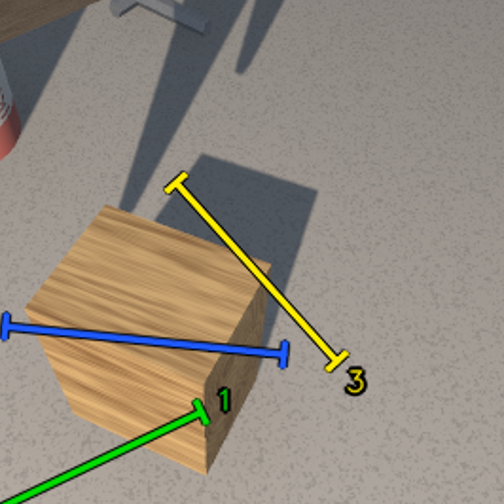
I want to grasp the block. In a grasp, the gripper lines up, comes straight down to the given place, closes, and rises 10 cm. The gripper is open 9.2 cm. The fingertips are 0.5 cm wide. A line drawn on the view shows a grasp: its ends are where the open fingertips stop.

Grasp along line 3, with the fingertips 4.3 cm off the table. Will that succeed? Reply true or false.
false
